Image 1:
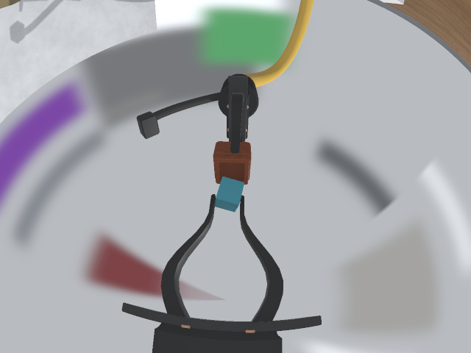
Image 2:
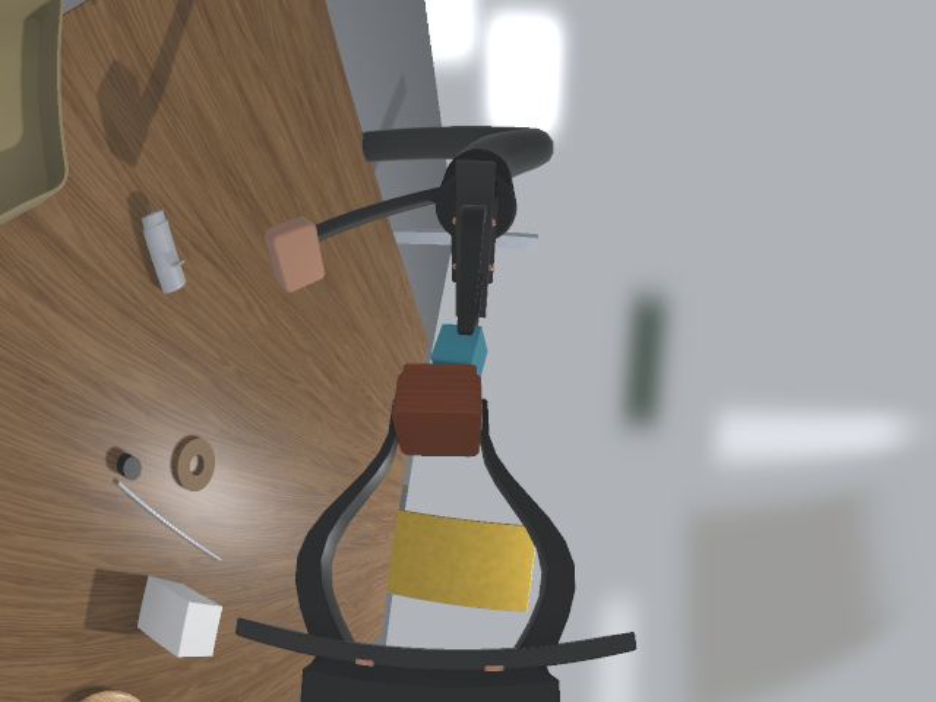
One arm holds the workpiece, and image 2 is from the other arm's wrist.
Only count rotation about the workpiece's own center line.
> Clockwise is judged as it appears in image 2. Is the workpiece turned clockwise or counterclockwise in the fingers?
Counterclockwise

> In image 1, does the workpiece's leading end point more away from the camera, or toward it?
Away
